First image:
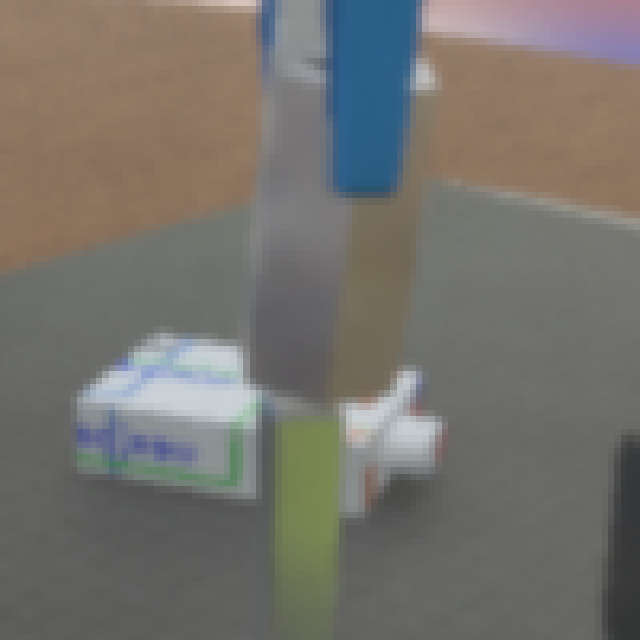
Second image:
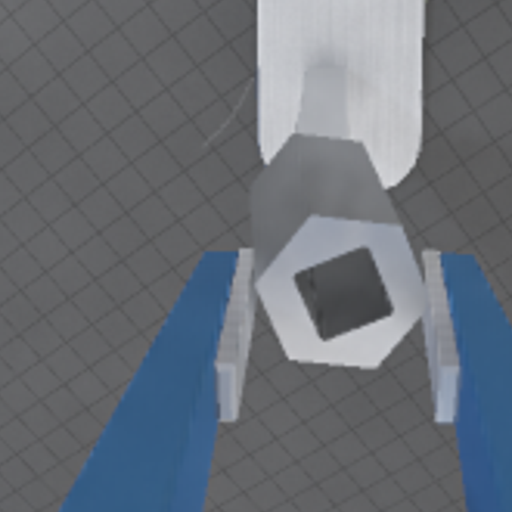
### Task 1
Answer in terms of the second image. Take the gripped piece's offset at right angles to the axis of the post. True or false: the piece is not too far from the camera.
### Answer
True
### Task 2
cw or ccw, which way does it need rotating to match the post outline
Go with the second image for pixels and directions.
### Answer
cw
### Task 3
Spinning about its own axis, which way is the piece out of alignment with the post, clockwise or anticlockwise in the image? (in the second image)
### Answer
It's out anticlockwise.
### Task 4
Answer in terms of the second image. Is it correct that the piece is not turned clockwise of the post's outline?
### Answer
Yes
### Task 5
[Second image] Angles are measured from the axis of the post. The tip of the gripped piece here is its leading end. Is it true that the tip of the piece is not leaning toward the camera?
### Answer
Yes
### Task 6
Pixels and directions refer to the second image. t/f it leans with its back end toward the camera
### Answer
true
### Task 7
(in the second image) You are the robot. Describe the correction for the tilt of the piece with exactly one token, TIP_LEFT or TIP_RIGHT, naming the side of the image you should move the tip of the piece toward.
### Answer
TIP_RIGHT
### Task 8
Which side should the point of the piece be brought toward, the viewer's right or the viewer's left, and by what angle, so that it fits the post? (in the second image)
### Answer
The viewer's right, 5°
